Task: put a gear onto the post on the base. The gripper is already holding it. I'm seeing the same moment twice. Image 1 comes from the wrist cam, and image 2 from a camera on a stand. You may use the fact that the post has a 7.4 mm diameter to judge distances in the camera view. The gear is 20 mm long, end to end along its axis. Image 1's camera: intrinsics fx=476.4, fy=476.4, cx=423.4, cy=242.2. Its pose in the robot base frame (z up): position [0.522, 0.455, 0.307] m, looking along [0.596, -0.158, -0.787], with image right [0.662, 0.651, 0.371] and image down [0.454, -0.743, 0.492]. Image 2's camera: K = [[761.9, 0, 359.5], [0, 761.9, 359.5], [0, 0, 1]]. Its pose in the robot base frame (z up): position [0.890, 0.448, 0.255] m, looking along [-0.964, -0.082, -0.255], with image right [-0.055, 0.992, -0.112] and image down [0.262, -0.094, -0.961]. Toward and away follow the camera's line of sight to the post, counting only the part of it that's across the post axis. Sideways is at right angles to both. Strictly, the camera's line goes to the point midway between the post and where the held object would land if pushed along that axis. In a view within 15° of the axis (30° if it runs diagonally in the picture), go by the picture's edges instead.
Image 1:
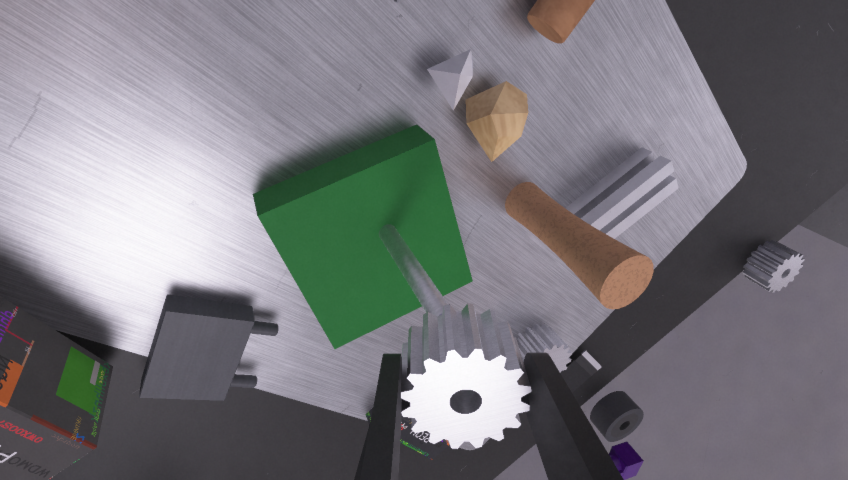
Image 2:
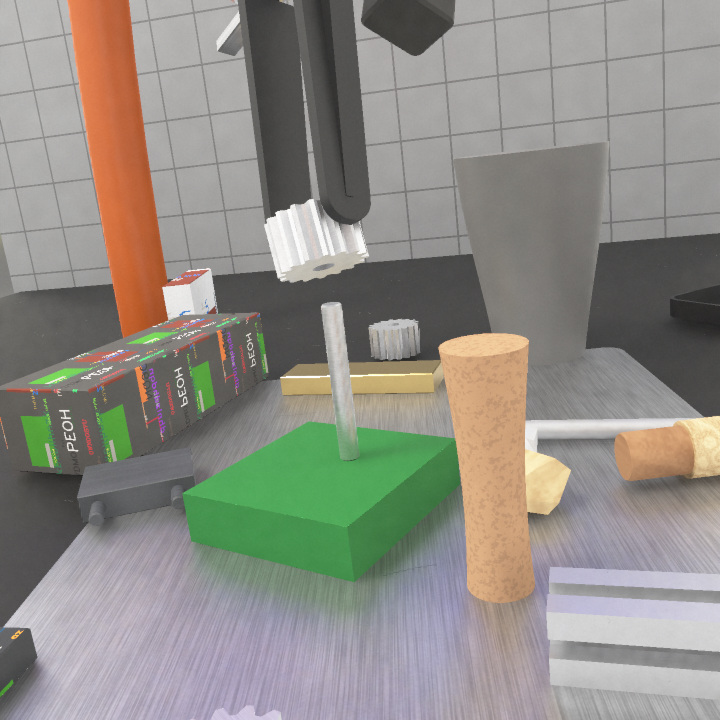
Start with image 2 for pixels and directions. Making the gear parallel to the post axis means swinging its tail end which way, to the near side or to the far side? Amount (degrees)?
21 deg to the near side

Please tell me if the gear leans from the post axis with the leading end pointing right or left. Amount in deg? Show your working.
Leading end at (323, 267)
10 mm back along its center line: (316, 240)
If it were straight, that would be at (320, 238)
The difference has a component of 3.9 px left
At about 2.85 px/mm, that's 3.9 / 2.85 = 1.4 mm
Its tail end leans asin(1.4 / 10) = 8° that way, so its leading end points right
Answer: 8 deg right
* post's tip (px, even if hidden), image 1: (446, 322)
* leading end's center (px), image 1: (459, 351)
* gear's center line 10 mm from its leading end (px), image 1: (462, 375)
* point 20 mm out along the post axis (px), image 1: (475, 367)
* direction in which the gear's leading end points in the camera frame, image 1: [-0.01, -0.44, 0.90]
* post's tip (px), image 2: (330, 303)
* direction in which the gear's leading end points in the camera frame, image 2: [0.26, 0.96, -0.10]
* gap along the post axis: 13.0 mm
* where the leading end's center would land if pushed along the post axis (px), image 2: (328, 303)
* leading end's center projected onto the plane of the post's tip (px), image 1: (441, 323)
